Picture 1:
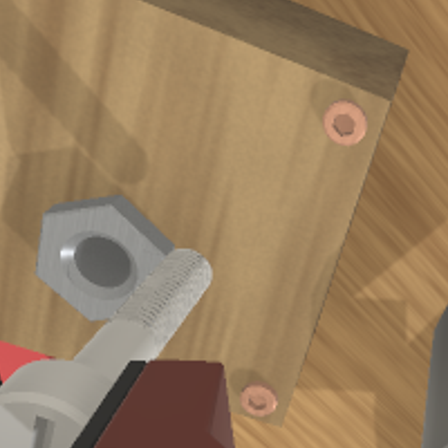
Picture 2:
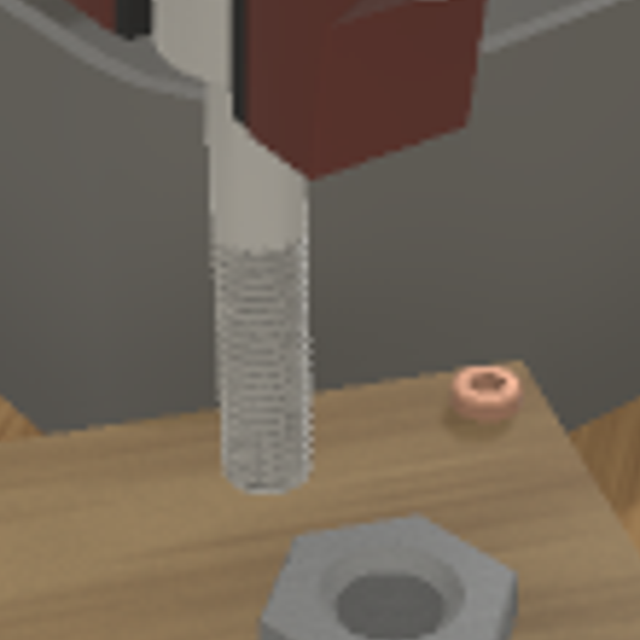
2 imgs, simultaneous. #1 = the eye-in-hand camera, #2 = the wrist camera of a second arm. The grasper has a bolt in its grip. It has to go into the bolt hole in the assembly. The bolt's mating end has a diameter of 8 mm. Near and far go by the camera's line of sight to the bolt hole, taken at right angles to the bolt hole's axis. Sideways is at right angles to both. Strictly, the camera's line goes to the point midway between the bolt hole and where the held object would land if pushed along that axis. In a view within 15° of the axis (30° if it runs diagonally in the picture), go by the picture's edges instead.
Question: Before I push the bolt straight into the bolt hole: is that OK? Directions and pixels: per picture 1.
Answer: Not yet. Move the bolt 10.8 mm left and 11.7 mm away from the camera. Then slide it straight in.
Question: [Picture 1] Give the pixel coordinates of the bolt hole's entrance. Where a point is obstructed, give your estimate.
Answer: [99, 266]
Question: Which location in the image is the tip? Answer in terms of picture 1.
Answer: [188, 270]
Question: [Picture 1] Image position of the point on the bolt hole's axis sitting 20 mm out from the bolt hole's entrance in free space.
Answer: [45, 324]
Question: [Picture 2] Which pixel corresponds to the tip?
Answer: [267, 468]
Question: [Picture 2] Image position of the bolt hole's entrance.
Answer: [390, 592]
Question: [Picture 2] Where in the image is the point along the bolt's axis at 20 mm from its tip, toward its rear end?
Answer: [261, 279]
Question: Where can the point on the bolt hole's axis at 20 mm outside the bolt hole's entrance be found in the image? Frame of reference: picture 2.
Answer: [394, 397]
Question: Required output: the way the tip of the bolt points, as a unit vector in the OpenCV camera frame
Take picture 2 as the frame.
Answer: [0.05, 0.82, 0.57]
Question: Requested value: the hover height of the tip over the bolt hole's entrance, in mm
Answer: 3.8
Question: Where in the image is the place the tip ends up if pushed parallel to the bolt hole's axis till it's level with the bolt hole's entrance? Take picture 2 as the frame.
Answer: [267, 503]
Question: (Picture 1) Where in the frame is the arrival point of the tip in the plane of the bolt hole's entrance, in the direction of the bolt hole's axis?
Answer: [195, 260]
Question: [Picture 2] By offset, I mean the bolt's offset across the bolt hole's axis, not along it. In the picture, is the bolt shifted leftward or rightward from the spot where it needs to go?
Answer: It's shifted leftward.
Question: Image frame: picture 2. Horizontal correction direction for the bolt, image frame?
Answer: right
